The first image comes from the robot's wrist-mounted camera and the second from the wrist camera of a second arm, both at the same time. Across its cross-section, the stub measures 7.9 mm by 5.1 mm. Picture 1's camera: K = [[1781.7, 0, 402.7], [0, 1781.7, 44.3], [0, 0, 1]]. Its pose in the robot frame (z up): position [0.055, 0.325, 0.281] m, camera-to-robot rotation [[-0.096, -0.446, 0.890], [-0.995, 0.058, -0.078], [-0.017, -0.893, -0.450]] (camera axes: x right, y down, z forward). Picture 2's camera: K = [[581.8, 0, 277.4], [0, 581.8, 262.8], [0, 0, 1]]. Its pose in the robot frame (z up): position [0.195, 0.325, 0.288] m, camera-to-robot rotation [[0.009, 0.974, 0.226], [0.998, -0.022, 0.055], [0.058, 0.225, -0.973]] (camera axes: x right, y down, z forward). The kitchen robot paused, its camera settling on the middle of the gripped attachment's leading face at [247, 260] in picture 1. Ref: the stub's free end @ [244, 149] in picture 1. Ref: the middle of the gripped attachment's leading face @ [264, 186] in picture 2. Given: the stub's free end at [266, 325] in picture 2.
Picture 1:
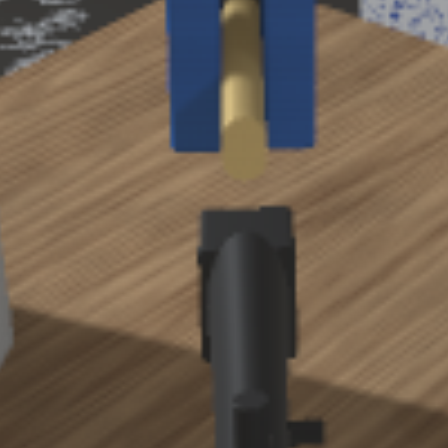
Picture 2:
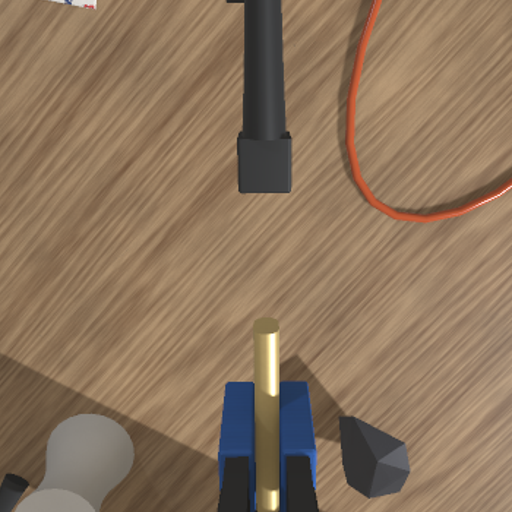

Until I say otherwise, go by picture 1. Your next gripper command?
It's lined up and straight, so push it straight on.
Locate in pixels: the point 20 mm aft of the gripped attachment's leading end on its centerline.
[249, 363]
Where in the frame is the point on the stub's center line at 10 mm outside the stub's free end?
[245, 185]
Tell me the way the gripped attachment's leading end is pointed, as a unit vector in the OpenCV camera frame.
[-0.09, -0.35, 0.93]
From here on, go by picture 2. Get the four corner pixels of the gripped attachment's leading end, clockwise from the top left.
[240, 180], [288, 179], [291, 193], [238, 193]
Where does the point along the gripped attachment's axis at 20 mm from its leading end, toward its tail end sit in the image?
[263, 70]
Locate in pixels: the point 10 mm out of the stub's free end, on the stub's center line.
[265, 278]
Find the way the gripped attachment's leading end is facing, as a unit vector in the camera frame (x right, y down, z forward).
[0.00, 0.94, 0.33]
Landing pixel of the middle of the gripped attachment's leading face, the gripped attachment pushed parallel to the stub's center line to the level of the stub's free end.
[266, 325]
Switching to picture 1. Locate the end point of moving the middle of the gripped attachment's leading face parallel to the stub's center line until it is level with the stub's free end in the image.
[244, 149]
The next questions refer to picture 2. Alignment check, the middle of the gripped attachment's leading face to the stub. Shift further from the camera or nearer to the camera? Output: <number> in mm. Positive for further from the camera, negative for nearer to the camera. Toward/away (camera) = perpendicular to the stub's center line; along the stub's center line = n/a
0.0
